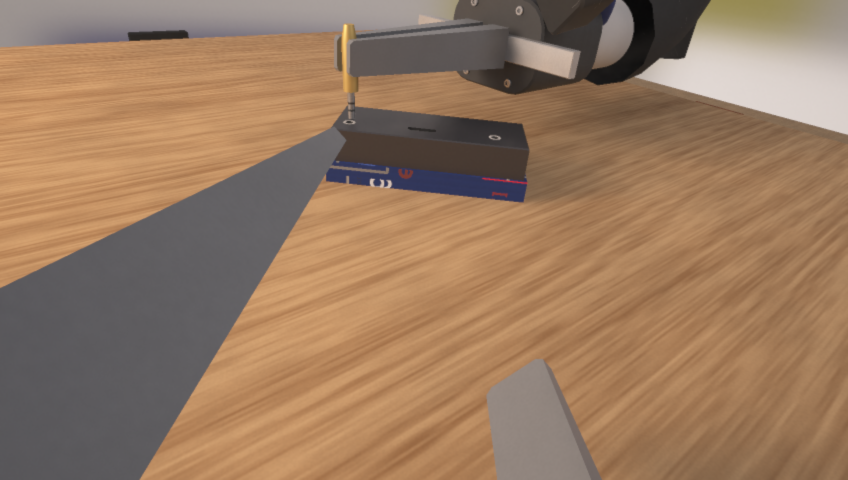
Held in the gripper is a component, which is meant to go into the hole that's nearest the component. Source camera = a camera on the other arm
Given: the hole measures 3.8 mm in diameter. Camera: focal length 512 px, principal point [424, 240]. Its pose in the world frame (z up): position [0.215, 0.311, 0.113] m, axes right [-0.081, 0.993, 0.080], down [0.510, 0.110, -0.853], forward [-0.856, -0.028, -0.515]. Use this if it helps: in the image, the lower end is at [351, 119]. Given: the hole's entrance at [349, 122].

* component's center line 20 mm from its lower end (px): [350, 78]
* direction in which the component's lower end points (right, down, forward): [-0.04, 0.87, 0.50]
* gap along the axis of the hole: 2 mm
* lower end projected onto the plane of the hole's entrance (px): [351, 122]

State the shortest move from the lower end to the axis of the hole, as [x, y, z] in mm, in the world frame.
[0.4, -1.1, 0.0]

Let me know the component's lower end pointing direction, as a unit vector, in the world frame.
[0.02, 0.04, -1.00]

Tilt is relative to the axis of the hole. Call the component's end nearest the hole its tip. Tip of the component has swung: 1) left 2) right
2

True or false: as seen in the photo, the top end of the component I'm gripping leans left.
True

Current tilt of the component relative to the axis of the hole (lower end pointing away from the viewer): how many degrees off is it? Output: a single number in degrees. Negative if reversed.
-1
